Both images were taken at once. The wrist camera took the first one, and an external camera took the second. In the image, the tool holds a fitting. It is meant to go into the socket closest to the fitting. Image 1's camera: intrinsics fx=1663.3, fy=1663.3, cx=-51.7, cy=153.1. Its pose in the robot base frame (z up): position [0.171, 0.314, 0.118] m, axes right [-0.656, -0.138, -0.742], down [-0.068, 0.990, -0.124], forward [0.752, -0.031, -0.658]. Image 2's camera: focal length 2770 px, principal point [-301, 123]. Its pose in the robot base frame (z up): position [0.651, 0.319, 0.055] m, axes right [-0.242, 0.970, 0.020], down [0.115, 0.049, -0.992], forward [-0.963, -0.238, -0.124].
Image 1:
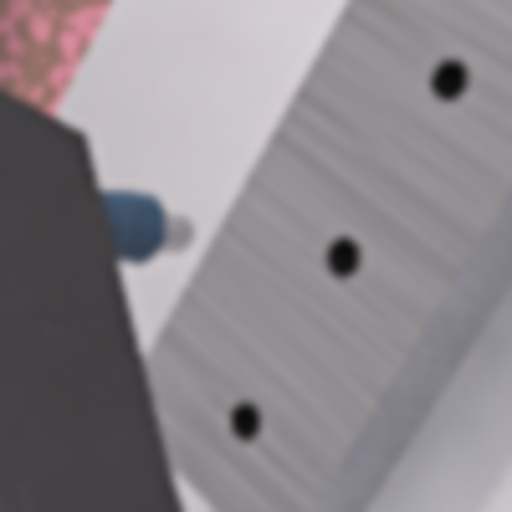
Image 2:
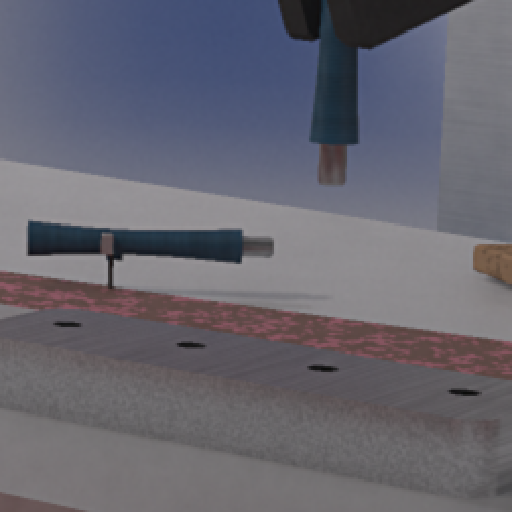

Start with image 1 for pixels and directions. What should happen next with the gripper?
It's lined up and straight, so push it straight in.
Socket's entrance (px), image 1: [343, 257]
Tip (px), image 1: [181, 234]
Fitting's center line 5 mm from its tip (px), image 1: [144, 228]
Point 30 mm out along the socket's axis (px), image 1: [146, 229]
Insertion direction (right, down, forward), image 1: [0.74, 0.12, 0.66]
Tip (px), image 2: [331, 184]
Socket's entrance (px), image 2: [322, 368]
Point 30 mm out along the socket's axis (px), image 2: [333, 150]
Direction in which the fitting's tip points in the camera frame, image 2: [-0.02, 0.99, 0.12]
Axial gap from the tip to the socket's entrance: 25 mm
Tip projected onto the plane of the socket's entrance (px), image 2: [322, 368]
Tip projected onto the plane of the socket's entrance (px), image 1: [344, 257]
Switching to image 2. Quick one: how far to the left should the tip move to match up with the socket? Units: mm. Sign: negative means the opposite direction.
0
